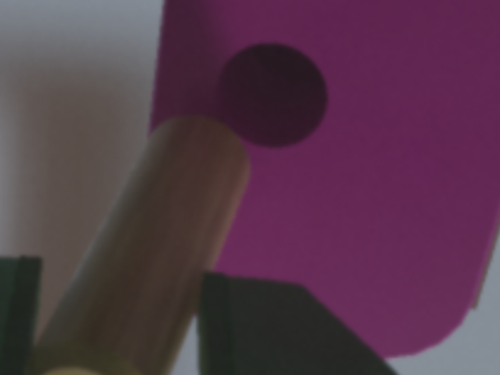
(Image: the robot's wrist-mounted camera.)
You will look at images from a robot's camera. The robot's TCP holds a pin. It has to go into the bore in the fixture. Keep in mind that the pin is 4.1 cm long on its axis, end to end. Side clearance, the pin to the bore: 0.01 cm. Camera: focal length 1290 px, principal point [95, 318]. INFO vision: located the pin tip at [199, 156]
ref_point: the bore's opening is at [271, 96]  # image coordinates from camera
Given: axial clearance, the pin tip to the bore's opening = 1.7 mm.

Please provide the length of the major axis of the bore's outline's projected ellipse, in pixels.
113 px

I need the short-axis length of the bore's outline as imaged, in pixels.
104 px

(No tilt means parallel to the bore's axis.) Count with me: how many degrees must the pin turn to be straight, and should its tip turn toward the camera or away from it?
2 degrees, away from the camera.

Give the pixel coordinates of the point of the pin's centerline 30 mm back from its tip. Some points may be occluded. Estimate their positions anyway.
[118, 329]

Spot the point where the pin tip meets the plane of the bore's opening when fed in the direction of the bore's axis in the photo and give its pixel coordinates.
[203, 149]

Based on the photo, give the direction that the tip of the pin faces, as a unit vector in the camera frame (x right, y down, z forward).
[0.28, -0.57, 0.77]

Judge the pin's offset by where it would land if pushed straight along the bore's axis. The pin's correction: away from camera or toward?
Toward the camera.

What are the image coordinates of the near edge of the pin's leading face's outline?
[213, 125]

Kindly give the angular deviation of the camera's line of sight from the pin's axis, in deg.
31 degrees

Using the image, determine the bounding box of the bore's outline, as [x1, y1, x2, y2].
[215, 42, 328, 147]

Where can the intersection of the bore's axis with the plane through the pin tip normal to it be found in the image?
[268, 103]
